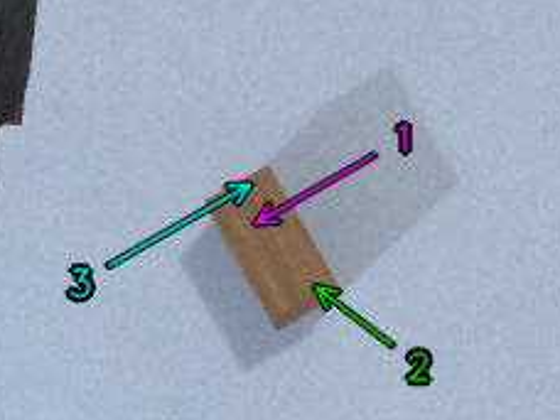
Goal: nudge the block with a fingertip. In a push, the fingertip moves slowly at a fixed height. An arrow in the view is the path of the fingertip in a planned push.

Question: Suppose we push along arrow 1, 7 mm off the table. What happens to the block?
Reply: It slides, and turns counterclockwise by about 35° (seen from above).
